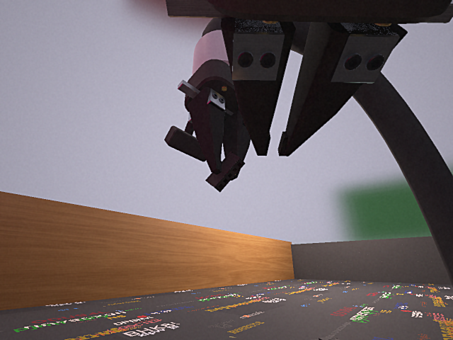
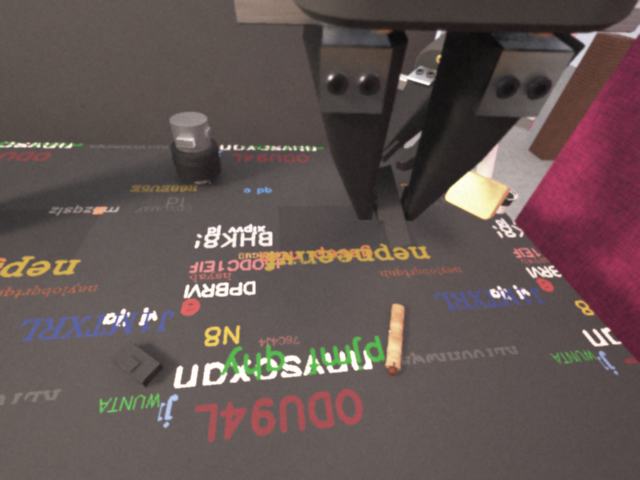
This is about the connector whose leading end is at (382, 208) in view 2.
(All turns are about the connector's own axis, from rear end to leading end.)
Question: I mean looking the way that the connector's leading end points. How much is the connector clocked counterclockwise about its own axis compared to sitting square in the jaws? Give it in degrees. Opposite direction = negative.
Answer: 16
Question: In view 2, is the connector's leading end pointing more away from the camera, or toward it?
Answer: Away
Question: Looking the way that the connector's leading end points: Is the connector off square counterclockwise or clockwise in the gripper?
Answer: Counterclockwise
